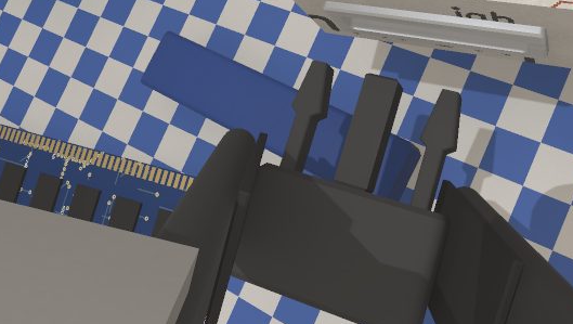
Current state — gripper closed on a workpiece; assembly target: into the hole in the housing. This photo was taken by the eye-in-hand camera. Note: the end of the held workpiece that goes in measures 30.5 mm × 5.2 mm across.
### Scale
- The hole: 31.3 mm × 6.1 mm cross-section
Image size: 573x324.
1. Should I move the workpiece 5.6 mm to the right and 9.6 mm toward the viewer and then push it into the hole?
Not yet. Roll the workpiece 4° anticlockwise, as seen from its rear end. Then make that move, and guide it straight in.
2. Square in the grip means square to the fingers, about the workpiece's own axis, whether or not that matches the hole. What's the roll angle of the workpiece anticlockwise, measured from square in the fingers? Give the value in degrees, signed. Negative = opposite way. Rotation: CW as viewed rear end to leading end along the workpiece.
24
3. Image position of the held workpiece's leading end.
(385, 79)
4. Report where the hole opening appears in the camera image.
(430, 34)
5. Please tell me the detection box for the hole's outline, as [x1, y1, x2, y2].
[338, 15, 530, 53]
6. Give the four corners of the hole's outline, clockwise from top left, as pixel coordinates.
(338, 15), (527, 40), (530, 53), (350, 28)
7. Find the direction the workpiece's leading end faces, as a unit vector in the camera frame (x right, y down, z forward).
[0.29, -0.94, 0.15]
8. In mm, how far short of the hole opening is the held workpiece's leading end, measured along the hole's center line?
7.1 mm
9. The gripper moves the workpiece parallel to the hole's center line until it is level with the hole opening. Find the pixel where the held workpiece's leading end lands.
(394, 42)
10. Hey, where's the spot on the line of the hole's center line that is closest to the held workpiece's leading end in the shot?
(420, 74)
